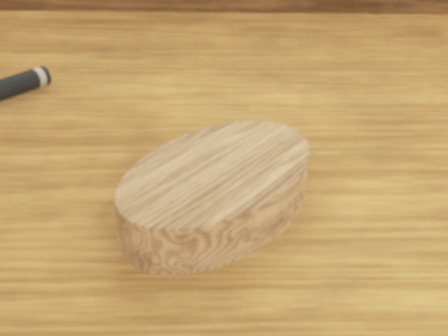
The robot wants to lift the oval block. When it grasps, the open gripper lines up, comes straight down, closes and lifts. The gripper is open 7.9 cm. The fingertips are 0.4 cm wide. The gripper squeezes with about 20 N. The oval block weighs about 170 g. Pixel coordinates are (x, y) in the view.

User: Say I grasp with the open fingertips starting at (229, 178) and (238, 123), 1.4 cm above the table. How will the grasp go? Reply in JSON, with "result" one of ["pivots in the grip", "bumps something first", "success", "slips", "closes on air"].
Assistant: {"result": "bumps something first"}
